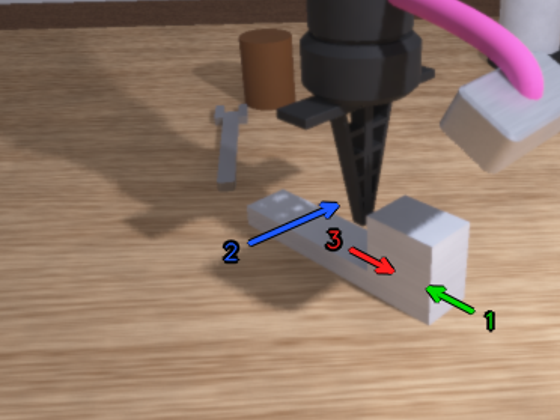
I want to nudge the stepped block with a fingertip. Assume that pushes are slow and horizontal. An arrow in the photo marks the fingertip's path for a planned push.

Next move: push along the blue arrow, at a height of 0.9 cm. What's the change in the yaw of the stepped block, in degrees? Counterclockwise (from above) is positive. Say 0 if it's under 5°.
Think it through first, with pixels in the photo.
The push goes from (250, 243) to (335, 205).
In the photo, it goes mostly right.
The center of mass is at (374, 248). Projected to the push's height, it's at (374, 261).
The push's line passes above the center of mass.
Pushing right, above the center of mass, turns it clockwise.
Answer: -31
